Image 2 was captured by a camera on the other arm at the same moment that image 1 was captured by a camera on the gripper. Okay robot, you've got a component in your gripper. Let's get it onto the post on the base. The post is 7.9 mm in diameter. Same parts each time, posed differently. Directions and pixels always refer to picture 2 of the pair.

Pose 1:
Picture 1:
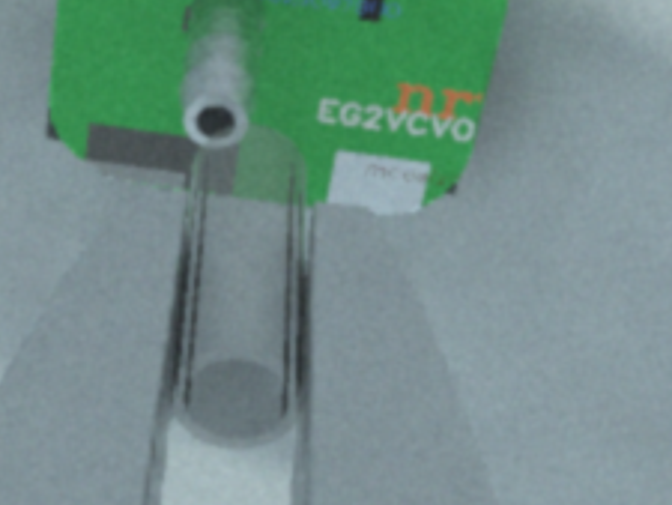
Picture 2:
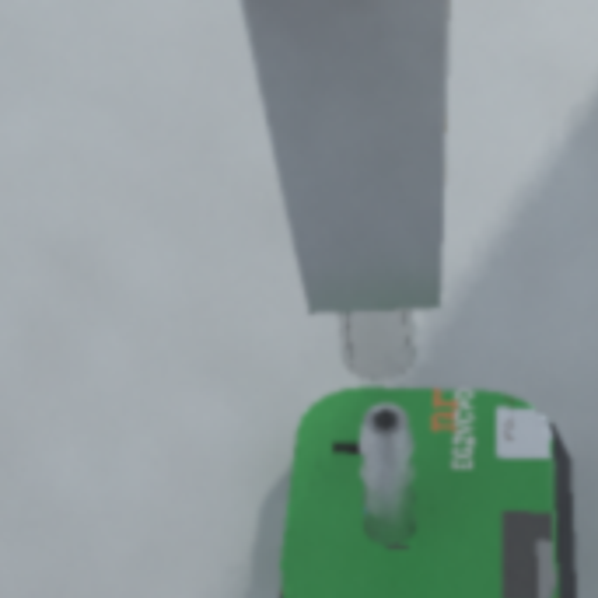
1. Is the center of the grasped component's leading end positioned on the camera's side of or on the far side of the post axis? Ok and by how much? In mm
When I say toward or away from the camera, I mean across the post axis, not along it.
3.6 mm to the far side
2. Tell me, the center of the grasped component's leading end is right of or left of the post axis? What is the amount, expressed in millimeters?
0.6 mm left
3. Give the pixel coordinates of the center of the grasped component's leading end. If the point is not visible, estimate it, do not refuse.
(378, 356)
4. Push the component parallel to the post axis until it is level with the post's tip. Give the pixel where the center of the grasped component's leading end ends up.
(380, 401)
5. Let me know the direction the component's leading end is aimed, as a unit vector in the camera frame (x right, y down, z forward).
[0.09, 0.90, 0.42]

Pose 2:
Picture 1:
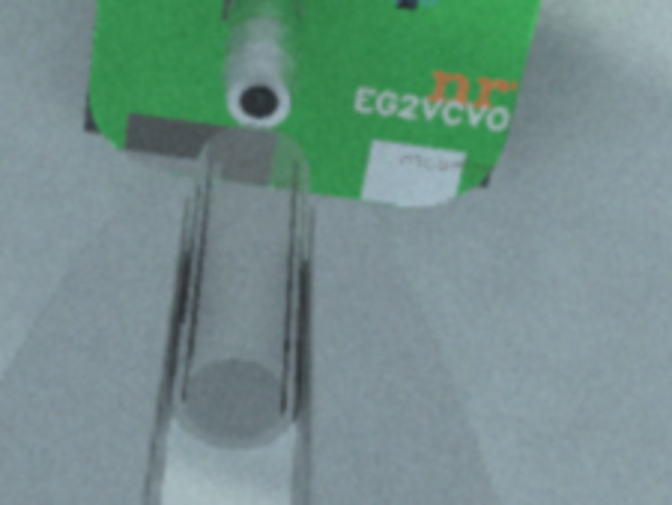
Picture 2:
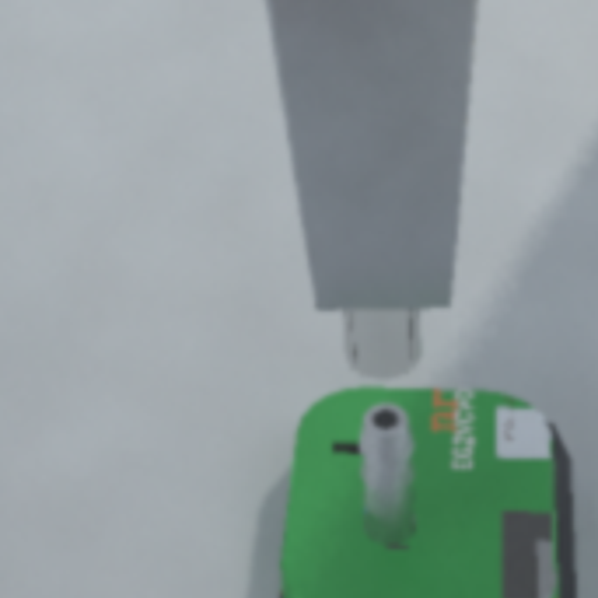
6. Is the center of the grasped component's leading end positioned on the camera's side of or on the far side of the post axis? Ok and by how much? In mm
0.1 mm to the camera's side
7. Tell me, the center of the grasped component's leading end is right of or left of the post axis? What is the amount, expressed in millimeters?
0.0 mm
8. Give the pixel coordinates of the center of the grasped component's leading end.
(383, 354)
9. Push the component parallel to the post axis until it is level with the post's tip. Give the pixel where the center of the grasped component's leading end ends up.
(385, 419)
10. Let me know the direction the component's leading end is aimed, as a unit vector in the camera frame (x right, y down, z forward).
[0.06, 0.90, 0.44]

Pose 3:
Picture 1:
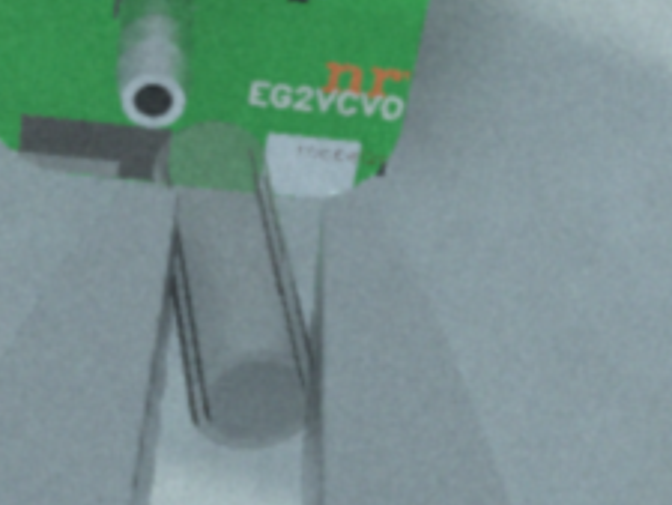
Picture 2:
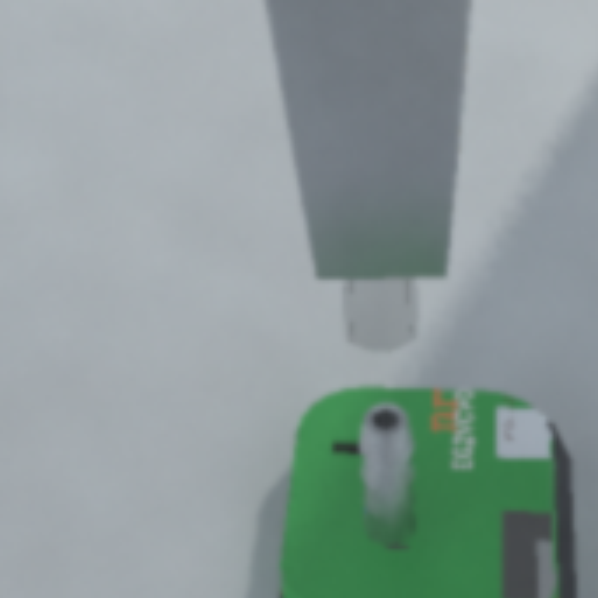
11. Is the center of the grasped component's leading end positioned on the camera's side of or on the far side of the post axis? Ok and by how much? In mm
5.6 mm to the far side
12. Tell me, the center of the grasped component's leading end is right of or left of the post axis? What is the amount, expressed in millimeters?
0.2 mm left
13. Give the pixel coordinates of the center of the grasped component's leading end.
(380, 330)
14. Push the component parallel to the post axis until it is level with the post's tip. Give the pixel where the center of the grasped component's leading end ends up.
(383, 391)
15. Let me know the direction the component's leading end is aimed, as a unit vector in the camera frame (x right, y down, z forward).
[0.05, 0.94, 0.33]

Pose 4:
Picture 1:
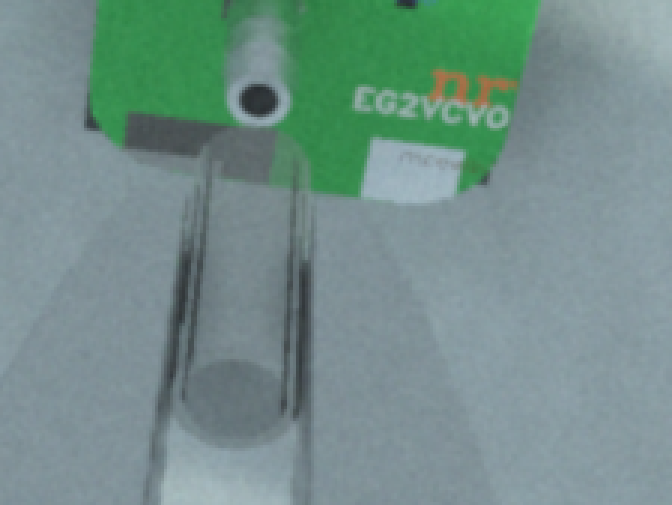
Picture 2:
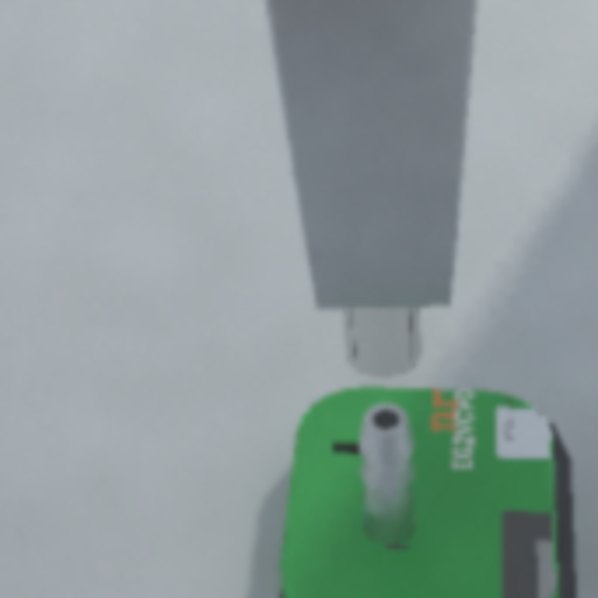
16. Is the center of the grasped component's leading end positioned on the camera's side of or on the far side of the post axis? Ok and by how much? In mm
0.0 mm
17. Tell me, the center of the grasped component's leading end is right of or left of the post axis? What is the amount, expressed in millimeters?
0.0 mm
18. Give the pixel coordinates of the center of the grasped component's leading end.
(383, 352)
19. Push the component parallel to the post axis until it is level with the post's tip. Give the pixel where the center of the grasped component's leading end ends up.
(385, 419)
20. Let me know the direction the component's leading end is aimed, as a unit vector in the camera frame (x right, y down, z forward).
[0.06, 0.90, 0.44]

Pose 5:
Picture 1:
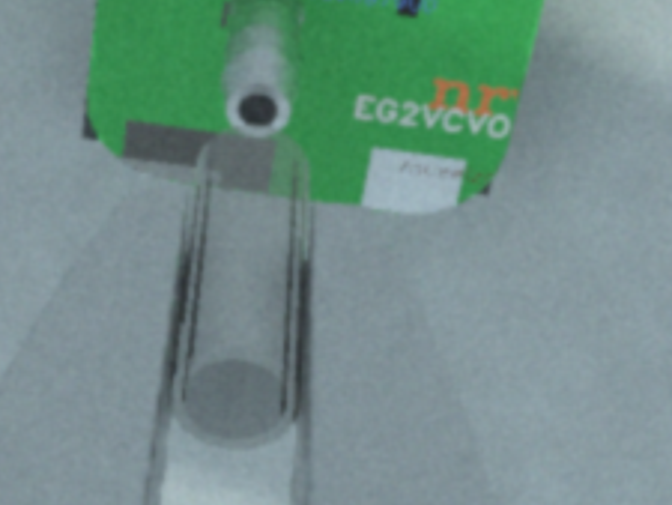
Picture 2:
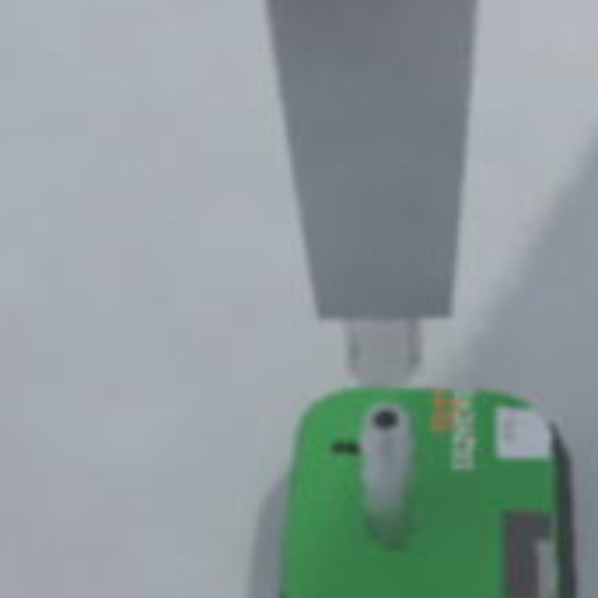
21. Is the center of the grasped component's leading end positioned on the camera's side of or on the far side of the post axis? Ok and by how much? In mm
0.0 mm
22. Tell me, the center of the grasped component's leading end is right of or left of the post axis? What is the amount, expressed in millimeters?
0.1 mm right
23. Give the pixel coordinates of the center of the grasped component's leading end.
(384, 363)
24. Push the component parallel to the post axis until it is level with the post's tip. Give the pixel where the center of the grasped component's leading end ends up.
(386, 419)
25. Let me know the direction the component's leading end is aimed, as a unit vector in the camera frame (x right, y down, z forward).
[0.06, 0.90, 0.43]

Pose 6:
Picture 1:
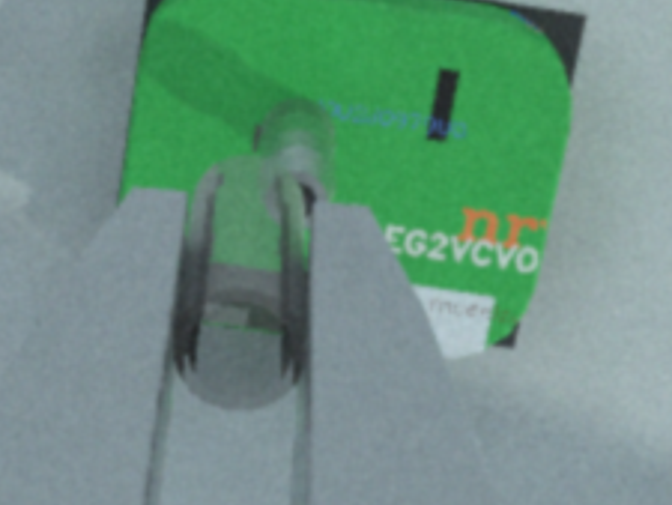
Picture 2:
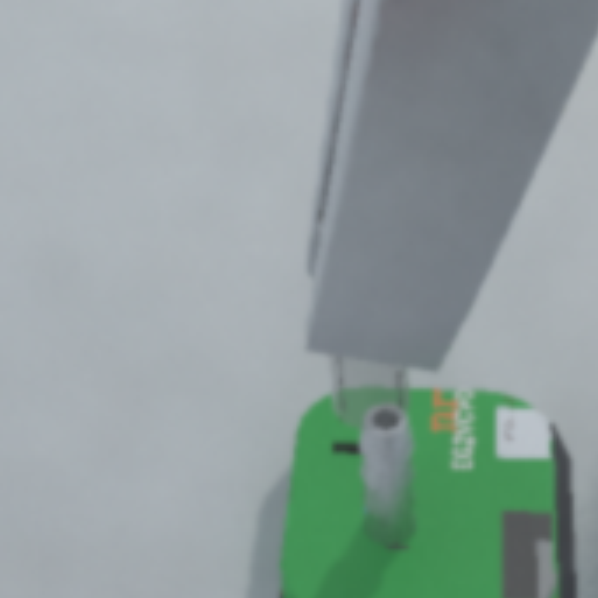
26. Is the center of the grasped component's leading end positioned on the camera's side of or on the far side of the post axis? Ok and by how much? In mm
4.7 mm to the camera's side
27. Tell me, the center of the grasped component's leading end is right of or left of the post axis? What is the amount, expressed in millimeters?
1.9 mm left
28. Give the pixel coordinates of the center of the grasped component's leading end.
(371, 404)
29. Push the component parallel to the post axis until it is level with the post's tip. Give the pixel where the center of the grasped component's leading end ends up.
(373, 443)
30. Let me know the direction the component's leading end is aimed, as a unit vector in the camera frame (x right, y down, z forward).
[0.08, 0.90, 0.43]
